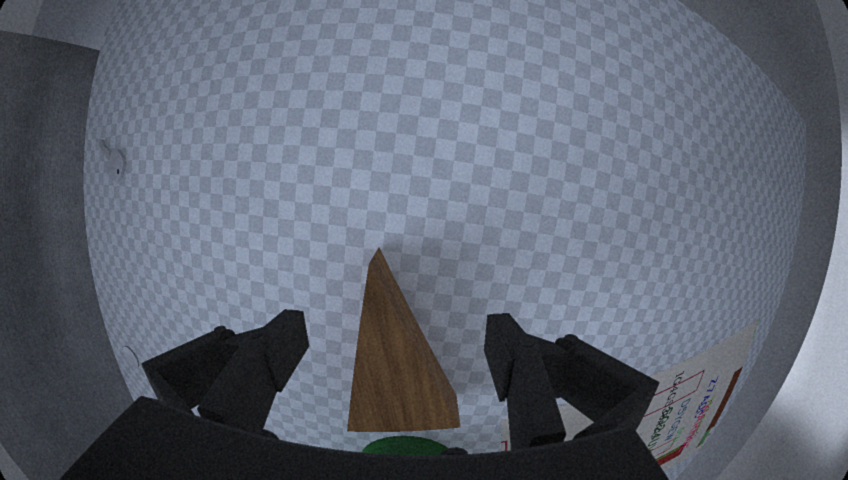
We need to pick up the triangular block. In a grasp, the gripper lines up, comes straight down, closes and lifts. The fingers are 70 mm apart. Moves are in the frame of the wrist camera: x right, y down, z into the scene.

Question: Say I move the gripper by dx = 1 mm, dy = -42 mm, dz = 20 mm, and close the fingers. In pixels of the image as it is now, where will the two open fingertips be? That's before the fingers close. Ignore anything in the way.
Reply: [323, 224] and [480, 224]

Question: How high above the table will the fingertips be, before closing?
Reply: 11 mm

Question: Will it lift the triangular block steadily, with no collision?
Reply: No.
